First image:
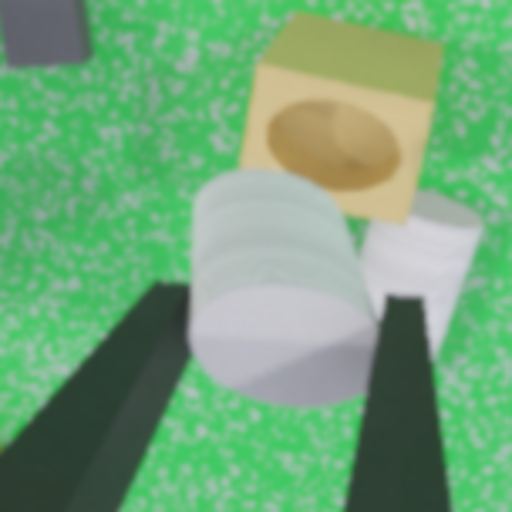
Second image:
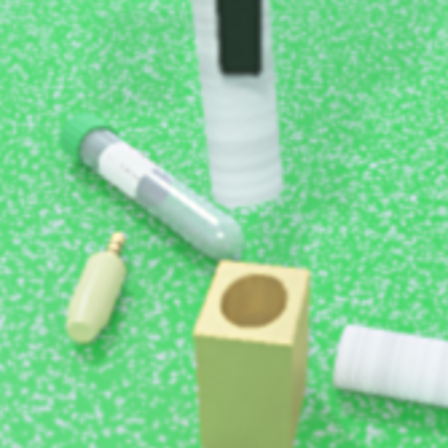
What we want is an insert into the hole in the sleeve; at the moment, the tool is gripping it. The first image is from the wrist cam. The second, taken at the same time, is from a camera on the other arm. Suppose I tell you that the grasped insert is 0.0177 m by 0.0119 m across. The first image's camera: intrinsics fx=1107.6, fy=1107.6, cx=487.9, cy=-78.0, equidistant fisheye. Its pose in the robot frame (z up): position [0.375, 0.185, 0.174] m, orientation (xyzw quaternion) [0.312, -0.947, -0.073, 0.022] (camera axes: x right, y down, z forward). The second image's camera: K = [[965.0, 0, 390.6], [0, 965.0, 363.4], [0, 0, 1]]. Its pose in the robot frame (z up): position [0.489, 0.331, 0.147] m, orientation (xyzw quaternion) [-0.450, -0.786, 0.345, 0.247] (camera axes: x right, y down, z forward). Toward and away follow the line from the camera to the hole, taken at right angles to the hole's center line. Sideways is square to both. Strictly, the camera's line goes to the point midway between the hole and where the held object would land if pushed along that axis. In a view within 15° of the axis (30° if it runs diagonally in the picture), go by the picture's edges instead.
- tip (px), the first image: [269, 219]
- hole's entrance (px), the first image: [332, 148]
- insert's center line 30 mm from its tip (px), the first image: [287, 331]
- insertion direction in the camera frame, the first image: [0.00, -0.15, 0.99]
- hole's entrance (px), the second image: [254, 299]
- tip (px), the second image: [248, 191]
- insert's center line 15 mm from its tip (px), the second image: [240, 106]
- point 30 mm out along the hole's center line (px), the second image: [252, 164]
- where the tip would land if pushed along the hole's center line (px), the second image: [250, 310]
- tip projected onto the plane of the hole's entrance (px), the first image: [306, 141]
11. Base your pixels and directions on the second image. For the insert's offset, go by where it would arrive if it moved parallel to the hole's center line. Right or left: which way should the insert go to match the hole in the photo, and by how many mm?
Right, 0.8 mm
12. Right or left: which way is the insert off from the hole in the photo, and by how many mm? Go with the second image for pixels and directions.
Left, 0.8 mm
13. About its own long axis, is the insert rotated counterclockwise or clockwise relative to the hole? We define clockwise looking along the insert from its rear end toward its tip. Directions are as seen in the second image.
clockwise
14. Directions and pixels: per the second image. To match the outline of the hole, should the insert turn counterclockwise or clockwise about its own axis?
counterclockwise
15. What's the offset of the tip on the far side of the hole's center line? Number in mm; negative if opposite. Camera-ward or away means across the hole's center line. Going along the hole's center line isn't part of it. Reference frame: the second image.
-3.6
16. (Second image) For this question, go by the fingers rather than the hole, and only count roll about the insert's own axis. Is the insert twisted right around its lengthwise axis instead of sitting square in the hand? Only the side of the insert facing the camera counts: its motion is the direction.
no
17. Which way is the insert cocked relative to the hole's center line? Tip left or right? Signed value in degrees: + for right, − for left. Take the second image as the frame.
4
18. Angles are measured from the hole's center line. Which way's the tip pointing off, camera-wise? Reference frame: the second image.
Toward the camera.
